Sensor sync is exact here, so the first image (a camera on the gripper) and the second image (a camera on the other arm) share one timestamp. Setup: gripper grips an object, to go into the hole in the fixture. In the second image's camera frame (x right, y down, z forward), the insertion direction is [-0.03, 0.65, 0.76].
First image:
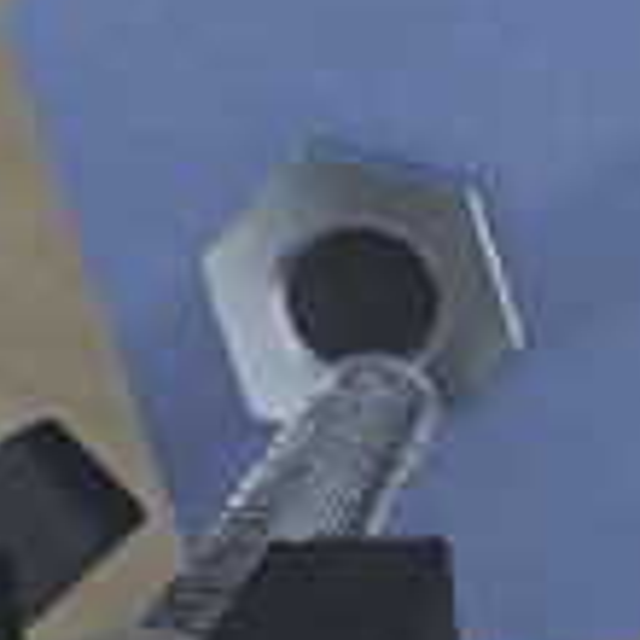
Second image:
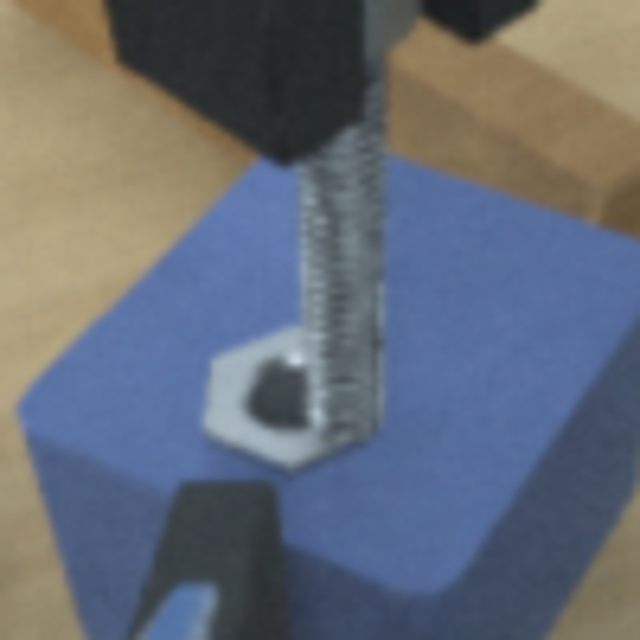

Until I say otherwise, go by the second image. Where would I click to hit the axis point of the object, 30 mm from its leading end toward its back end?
[341, 188]

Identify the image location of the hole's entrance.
[293, 392]

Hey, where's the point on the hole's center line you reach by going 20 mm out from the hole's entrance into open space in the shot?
[276, 242]

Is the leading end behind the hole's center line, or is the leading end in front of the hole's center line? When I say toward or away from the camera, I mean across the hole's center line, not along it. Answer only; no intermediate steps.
In front

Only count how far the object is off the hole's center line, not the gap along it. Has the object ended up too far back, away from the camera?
No

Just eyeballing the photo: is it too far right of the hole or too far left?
It's too far right.

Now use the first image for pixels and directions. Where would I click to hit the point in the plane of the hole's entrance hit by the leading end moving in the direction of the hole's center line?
[379, 408]

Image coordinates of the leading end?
[378, 410]

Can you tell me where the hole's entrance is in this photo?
[358, 304]

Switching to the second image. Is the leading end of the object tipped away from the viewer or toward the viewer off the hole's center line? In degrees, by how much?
Away, 2°

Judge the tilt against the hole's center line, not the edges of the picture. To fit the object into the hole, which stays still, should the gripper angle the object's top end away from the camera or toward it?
Angle the top end 2 degrees away from the camera.

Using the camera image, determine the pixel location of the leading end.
[344, 417]

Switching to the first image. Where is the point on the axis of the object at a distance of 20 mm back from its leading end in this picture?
[296, 530]

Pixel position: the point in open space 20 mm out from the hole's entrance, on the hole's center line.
[271, 395]

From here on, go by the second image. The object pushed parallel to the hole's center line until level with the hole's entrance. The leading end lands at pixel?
[345, 419]

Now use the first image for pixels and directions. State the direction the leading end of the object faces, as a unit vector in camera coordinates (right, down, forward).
[0.02, -0.29, 0.96]

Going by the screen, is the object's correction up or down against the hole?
The correction is up on the screen.
